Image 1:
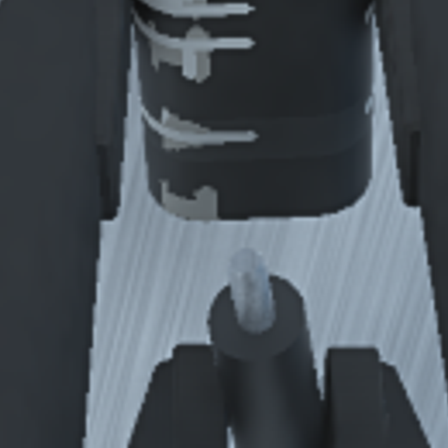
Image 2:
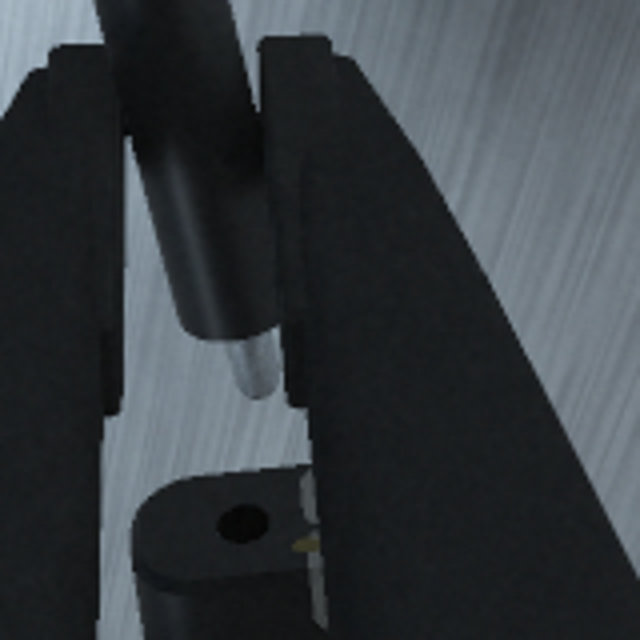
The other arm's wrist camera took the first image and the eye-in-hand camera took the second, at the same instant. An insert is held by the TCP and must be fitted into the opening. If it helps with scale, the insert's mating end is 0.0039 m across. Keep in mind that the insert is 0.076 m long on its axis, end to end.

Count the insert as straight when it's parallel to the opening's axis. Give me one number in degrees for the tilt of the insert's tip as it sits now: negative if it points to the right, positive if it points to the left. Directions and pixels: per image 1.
+6°

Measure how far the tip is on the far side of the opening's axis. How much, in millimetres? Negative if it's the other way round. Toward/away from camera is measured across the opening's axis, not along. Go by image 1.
0

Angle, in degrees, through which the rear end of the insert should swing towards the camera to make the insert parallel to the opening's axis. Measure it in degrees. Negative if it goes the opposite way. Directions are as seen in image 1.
-1

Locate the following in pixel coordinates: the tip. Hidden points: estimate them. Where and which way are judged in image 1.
(245, 260)

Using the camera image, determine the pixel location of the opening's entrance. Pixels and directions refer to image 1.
(270, 166)

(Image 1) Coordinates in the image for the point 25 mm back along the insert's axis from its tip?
(277, 419)

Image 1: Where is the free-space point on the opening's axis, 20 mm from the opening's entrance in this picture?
(275, 305)

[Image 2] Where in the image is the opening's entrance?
(243, 523)

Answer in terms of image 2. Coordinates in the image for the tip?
(260, 387)

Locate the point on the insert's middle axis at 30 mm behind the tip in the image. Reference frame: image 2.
(177, 63)

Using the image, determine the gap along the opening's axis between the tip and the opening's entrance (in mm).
13 mm

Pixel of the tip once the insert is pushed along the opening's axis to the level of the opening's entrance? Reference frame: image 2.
(277, 520)

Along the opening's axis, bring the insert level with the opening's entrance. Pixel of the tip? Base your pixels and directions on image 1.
(241, 168)
